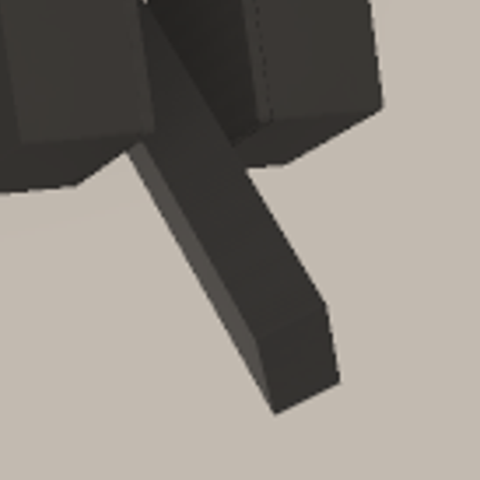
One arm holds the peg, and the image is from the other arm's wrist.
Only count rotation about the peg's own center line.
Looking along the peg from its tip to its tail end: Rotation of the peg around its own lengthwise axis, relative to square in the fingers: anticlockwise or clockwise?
Anticlockwise
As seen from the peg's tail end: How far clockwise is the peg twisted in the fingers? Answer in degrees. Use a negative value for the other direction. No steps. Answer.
28.9
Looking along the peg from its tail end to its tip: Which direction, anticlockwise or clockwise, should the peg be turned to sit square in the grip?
Anticlockwise
